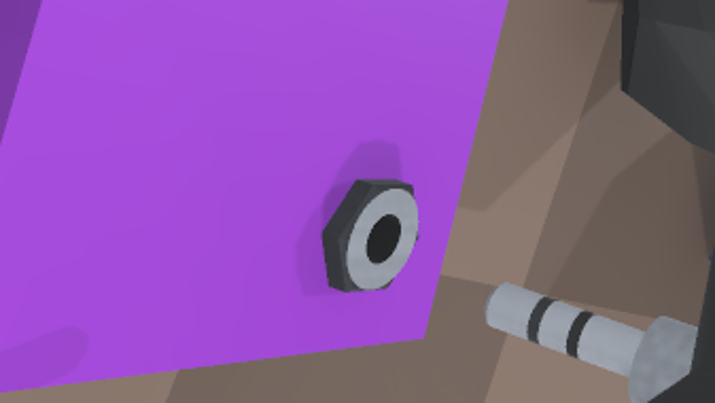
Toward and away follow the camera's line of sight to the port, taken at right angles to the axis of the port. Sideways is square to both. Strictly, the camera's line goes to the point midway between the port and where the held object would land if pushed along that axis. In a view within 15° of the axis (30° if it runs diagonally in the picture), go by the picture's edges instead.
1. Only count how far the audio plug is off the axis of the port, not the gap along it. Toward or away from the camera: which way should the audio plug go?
Away from the camera
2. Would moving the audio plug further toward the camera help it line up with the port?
No
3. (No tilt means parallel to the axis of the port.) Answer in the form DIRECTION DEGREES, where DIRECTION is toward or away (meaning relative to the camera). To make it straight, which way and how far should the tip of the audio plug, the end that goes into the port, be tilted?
away 7
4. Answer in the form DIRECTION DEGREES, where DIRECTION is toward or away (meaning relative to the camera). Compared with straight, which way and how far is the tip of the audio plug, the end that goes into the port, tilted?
toward 7
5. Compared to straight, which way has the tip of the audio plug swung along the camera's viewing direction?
Toward the camera
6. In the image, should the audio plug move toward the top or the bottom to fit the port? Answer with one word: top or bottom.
top
